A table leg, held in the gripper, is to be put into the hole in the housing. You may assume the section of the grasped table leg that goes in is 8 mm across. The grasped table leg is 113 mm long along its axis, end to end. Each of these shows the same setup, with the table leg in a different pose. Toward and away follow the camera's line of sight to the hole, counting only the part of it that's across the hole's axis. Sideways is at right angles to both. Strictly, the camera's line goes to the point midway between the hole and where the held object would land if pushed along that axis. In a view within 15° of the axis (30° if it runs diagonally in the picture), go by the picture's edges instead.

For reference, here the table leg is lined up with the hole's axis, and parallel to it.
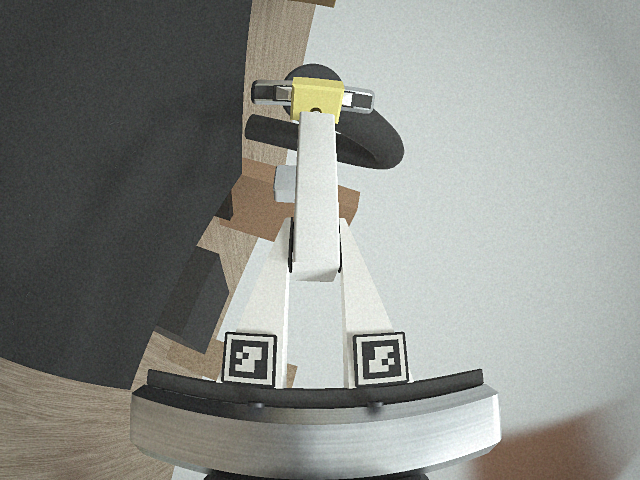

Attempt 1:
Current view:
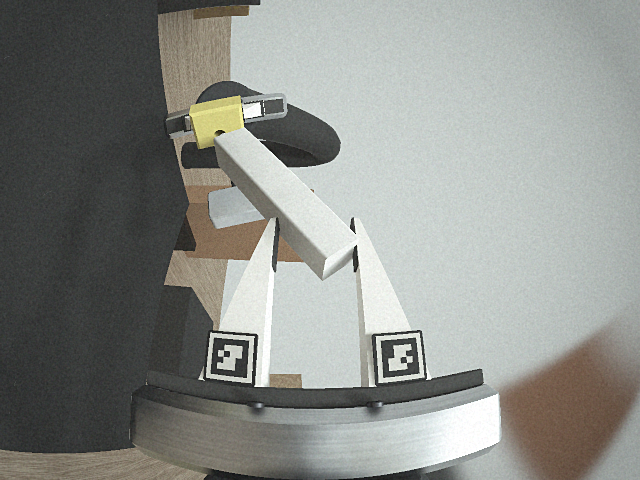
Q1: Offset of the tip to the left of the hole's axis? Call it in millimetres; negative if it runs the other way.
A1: -2.2
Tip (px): (223, 138)
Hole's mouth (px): (220, 135)
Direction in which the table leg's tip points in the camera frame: [-0.62, -0.65, 0.44]

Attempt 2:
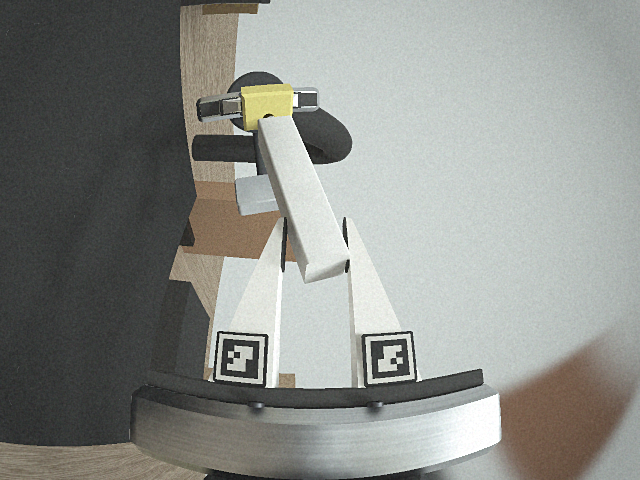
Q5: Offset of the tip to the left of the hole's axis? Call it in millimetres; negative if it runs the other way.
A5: -1.1
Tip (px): (270, 121)
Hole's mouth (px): (268, 118)
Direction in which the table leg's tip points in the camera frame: [-0.31, -0.80, 0.51]

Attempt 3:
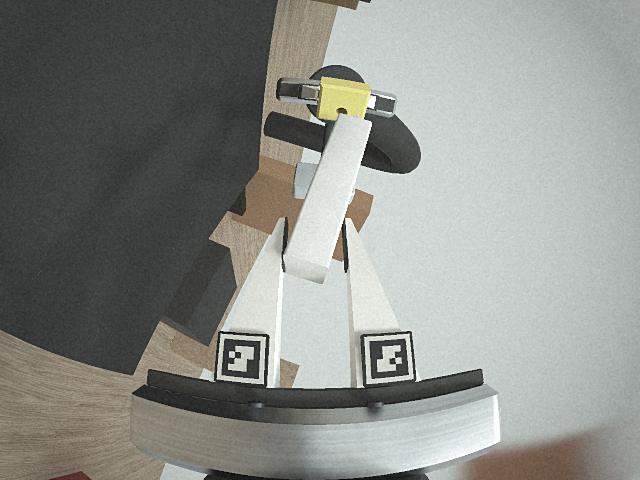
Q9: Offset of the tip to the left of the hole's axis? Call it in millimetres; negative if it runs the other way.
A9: -9.7
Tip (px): (356, 120)
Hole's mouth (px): (341, 112)
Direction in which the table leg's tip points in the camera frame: [0.27, -0.81, 0.53]

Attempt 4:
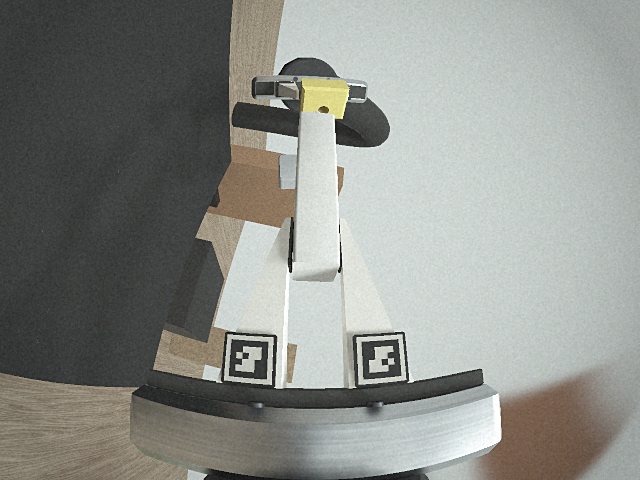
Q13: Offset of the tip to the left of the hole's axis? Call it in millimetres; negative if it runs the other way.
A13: +6.1
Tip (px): (315, 115)
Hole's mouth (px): (323, 110)
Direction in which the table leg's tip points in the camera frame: [-0.01, -0.84, 0.54]

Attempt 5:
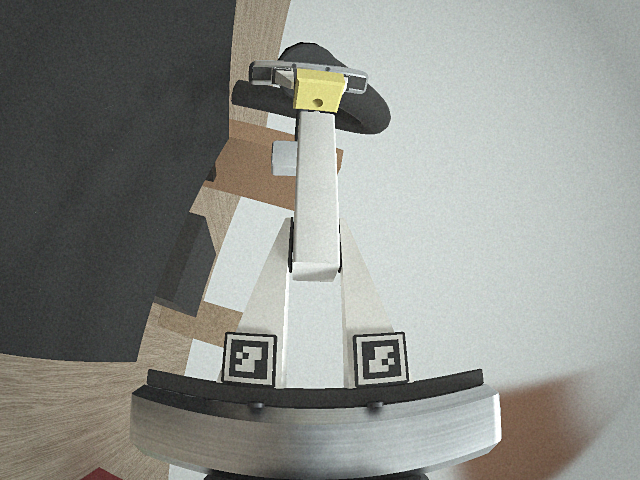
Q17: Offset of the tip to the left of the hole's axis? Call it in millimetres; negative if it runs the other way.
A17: +1.9
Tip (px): (315, 115)
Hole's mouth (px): (317, 103)
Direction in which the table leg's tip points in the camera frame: [-0.01, -0.84, 0.54]

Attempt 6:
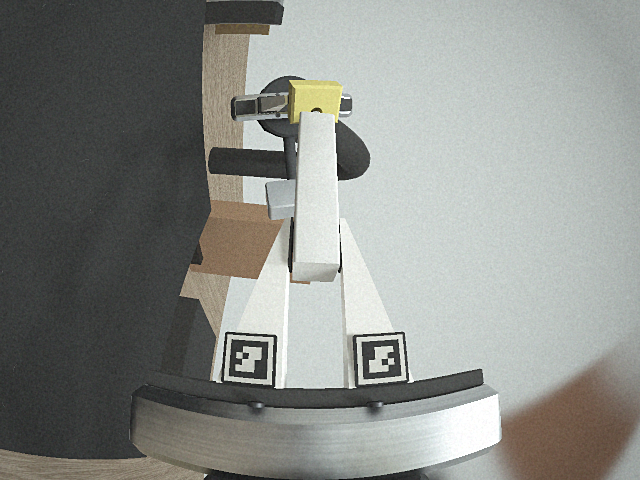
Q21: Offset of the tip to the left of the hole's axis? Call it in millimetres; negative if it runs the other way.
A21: +1.5
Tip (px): (315, 115)
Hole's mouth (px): (316, 113)
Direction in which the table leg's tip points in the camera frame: [-0.01, -0.84, 0.54]

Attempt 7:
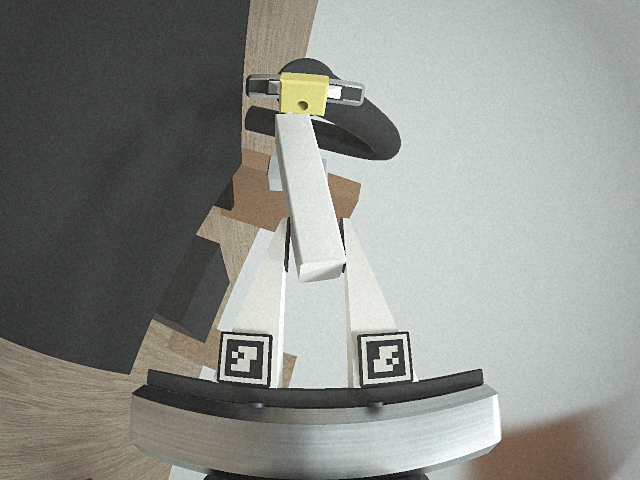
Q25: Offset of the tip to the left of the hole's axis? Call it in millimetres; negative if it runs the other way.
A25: +7.8
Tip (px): (289, 117)
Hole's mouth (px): (302, 105)
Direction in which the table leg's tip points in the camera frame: [-0.19, -0.83, 0.52]
